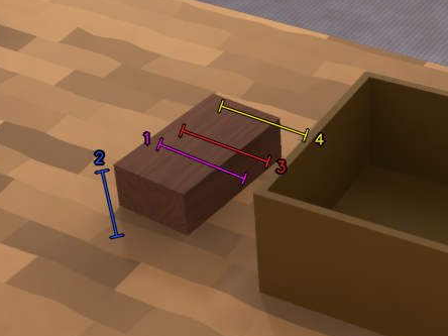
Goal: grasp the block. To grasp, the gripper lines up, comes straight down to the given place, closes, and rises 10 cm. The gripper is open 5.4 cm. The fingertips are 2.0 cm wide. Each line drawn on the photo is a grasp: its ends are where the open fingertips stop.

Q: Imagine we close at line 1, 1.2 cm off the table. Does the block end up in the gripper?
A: Yes.
